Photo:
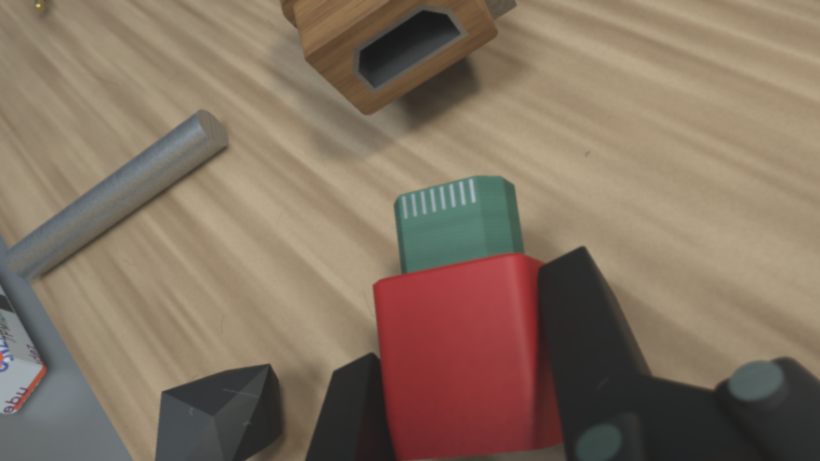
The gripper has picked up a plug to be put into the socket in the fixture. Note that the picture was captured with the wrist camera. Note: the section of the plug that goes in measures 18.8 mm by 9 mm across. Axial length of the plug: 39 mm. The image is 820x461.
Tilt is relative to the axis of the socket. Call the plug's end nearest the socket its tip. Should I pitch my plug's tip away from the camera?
Yes.
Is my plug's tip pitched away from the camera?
No.
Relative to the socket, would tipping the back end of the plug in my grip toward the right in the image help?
Yes
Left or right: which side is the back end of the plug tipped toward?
Left
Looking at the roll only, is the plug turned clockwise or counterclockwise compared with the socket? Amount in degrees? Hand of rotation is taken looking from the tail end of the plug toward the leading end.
0°
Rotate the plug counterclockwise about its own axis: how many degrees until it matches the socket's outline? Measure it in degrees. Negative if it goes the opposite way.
0
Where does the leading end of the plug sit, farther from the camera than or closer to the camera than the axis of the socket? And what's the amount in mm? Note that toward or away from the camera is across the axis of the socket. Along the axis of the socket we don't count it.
0.1 mm farther
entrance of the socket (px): (404, 46)
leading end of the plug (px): (448, 190)
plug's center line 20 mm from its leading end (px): (465, 317)
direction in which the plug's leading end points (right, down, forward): [-0.12, -0.97, 0.19]
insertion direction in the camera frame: [-0.26, -0.81, 0.52]
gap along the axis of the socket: 33.4 mm
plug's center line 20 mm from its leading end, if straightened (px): (485, 299)
